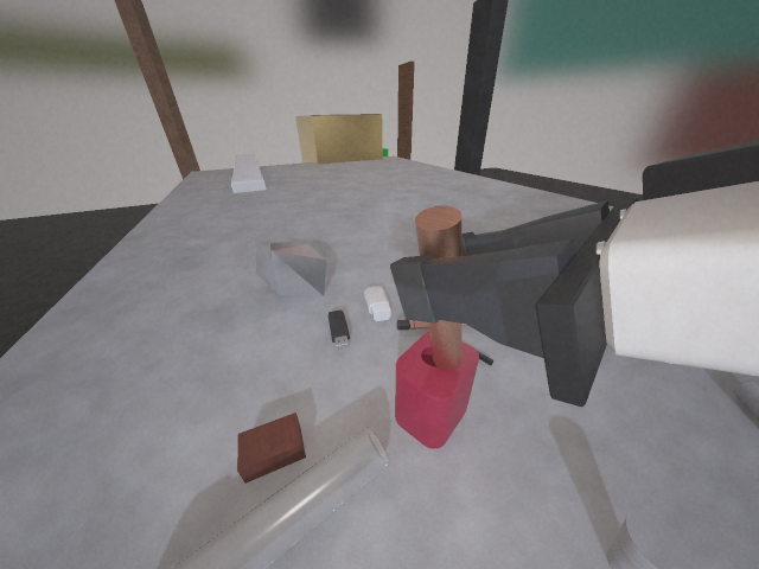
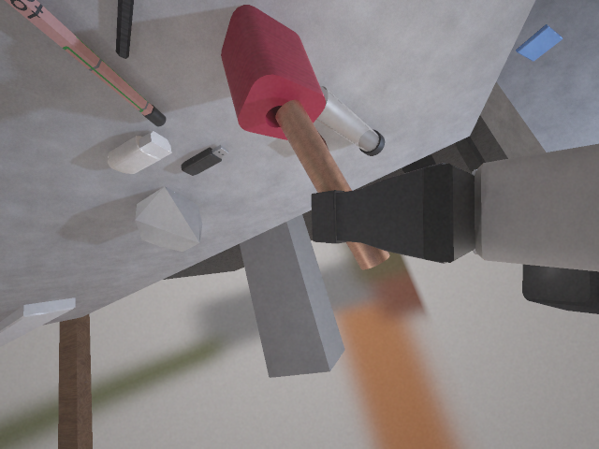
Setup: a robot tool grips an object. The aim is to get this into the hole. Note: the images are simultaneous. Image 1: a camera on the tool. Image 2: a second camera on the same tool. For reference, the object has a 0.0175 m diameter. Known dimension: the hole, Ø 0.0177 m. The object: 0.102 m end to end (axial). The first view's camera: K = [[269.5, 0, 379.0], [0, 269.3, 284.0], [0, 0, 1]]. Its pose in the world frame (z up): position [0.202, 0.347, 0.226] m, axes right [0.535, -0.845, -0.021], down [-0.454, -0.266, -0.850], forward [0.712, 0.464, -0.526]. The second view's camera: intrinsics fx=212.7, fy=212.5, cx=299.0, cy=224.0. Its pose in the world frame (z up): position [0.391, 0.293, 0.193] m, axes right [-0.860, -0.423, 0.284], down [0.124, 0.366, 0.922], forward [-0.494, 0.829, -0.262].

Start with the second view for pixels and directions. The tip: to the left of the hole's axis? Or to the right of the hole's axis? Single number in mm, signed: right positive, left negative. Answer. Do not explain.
6.7

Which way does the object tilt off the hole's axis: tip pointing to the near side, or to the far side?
Near side

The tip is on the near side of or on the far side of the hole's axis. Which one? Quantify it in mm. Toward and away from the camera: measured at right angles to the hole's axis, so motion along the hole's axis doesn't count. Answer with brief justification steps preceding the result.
The second view: tip at (288, 111), hole at (278, 117)
The first view: tip at (447, 358), hole at (434, 356)
Let g be the gap along the axis, d the offset away from the second view's camera, and s the offset to the right in the second view
s ≈ 6.7 mm
In the second view it looks -1.1 mm out along the axis: 0.74 g + 0.67 d - 0.02 s = -1.1
In the first view it looks 7.9 mm across the axis (right is positive): -0.95 d + 0.32 s = 7.9
Solving: g = 4.2 mm, d = -6.1 mm
Answer: Near side, 6.1 mm

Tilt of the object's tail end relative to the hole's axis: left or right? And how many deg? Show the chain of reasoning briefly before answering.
Tip at (288, 111)
50 mm back along its center line: (329, 182)
If it were straight, that would be at (313, 184)
The difference has a component of 16.7 px right
At about 1.8 px/mm, that's 16.7 / 1.8 = 9.3 mm
Its tail end leans asin(9.3 / 50) = 11° that way, so its tip points left
Answer: Right, 11 degrees
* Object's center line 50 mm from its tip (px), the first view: (443, 307)
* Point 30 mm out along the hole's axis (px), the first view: (439, 320)
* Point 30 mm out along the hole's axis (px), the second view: (291, 156)
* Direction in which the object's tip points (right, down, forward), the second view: [-0.48, -0.87, 0.08]
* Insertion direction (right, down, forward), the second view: [-0.28, -0.92, 0.26]
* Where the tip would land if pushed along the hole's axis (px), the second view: (286, 106)
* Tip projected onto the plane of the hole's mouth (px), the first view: (446, 363)
